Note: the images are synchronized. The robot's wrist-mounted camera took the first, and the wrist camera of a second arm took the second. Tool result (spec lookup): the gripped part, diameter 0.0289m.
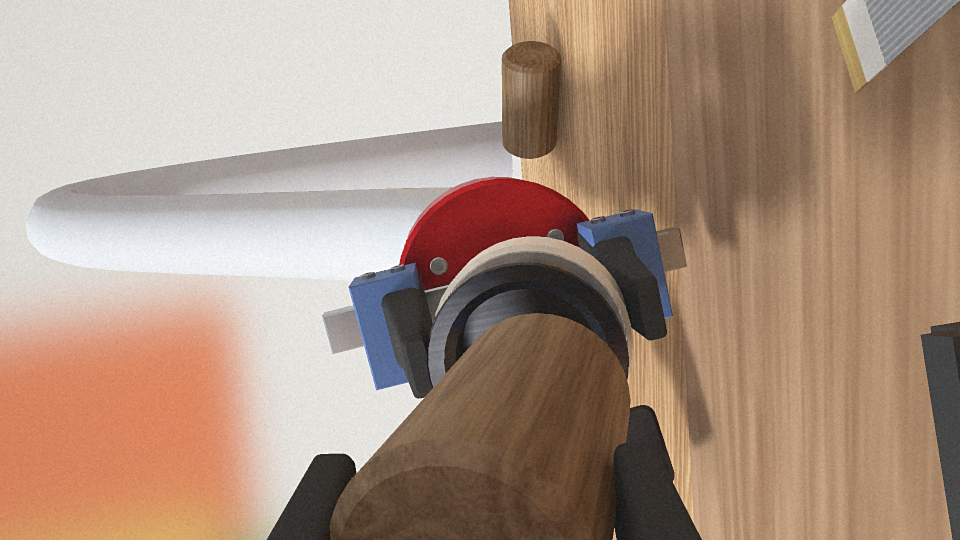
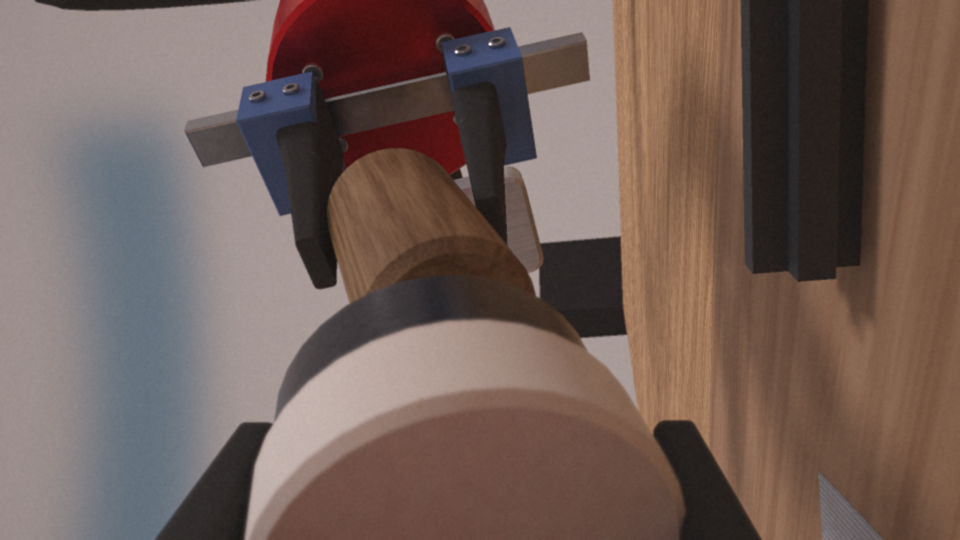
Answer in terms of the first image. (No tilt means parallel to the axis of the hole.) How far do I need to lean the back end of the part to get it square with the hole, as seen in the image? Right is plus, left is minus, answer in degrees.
6°
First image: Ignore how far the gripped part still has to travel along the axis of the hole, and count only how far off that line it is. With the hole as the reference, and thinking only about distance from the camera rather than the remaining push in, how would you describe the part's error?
Closer to the camera than the target
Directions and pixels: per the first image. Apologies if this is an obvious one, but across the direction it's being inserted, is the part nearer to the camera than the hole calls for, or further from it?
nearer
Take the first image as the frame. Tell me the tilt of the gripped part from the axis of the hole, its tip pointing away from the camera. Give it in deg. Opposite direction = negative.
-1
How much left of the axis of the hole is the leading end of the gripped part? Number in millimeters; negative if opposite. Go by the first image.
-4.2
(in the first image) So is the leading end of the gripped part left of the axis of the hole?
no
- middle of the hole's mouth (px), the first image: (526, 362)
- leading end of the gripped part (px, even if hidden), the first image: (543, 394)
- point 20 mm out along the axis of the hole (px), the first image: (517, 398)
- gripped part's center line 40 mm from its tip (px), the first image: (487, 513)
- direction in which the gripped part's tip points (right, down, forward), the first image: [0.23, -0.19, 0.96]
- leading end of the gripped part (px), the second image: (453, 326)
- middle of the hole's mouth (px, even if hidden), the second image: (440, 416)
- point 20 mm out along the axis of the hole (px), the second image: (423, 335)
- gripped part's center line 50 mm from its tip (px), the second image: (396, 216)
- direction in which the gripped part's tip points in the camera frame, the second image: [0.29, 0.40, -0.87]
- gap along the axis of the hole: 23.4 mm
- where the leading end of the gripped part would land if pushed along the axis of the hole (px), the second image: (480, 418)
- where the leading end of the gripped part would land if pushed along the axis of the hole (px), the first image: (549, 352)
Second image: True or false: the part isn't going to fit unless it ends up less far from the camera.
True
